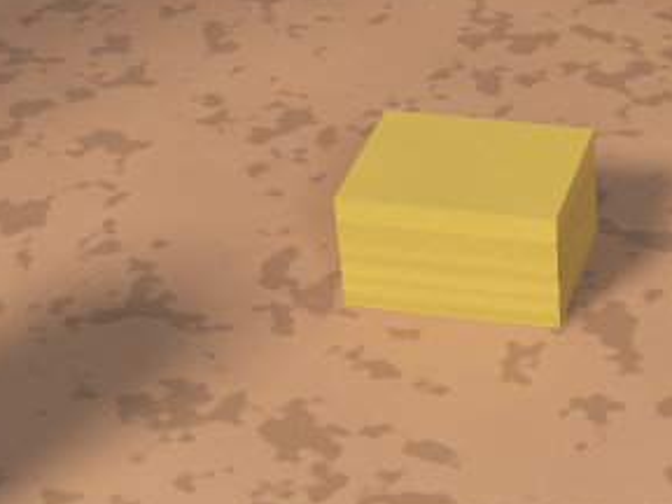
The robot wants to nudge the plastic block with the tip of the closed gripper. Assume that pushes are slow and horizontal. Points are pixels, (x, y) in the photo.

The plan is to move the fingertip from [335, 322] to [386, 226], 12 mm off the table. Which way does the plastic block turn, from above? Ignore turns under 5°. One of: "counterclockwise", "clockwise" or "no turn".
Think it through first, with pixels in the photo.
In the photo, it goes mostly up.
The center of mass is at [470, 216].
The push's line passes left of the center of mass.
Pushing up, left of the center of mass, turns it clockwise.
Answer: clockwise
